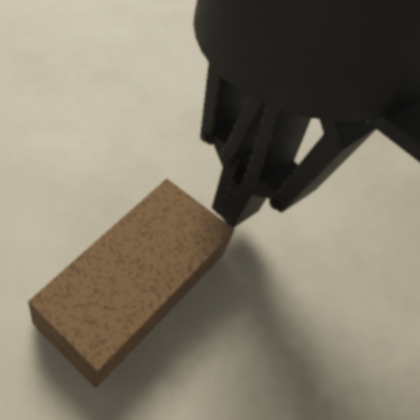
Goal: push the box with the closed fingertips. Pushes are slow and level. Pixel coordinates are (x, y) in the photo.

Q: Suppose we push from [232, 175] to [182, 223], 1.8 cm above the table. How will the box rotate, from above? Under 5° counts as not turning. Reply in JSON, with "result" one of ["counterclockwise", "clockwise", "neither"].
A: {"result": "neither"}
